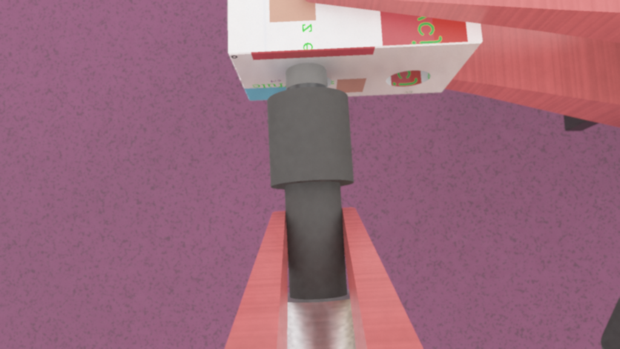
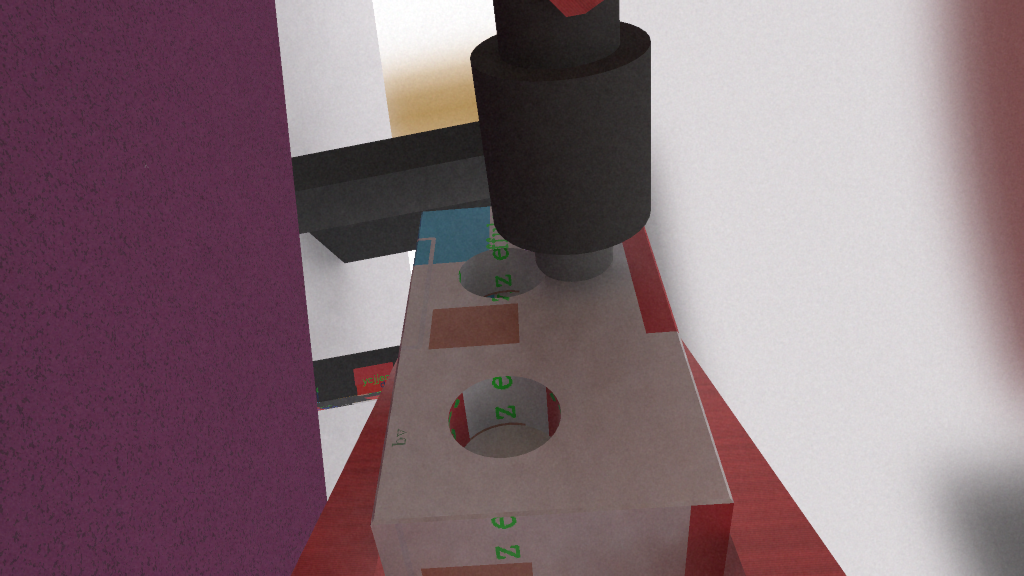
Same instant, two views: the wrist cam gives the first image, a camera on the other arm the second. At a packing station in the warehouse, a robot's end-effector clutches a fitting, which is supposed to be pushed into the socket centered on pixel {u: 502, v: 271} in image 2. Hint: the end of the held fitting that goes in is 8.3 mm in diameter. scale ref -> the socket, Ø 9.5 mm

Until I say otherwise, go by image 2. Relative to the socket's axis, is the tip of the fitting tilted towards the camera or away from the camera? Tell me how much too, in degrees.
Away, 0.9°

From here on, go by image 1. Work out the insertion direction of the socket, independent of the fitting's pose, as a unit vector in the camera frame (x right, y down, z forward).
[-0.04, -0.98, 0.17]

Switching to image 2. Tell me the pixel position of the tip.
(574, 259)

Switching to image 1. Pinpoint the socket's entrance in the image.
(310, 83)

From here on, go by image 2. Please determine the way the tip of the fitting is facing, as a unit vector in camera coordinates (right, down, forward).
[0.11, 0.81, 0.58]

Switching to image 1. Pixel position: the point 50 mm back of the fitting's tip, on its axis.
(320, 328)

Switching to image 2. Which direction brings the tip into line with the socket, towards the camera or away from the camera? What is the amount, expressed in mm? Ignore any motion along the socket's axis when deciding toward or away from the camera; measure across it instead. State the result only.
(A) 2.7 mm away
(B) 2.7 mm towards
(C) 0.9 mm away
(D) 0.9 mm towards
D

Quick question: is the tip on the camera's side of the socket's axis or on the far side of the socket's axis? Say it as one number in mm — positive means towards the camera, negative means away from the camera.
-0.9

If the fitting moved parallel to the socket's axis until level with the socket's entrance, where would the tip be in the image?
(574, 262)

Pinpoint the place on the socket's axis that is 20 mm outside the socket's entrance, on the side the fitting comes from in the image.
(484, 92)

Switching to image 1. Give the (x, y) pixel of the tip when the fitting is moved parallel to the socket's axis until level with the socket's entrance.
(305, 69)

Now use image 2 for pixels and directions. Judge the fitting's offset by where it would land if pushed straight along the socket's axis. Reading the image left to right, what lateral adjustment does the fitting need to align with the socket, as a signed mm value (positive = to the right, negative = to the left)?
-7.8 mm

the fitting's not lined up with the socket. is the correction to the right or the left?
to the left

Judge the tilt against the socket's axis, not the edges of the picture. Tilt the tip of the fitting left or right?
Left

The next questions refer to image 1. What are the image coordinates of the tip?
(305, 70)

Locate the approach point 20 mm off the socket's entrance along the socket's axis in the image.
(314, 173)

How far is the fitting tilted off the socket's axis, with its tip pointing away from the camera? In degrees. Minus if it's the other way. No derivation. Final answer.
-1.9

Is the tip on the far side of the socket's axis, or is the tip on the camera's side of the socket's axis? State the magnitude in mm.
Camera's side, 7.8 mm
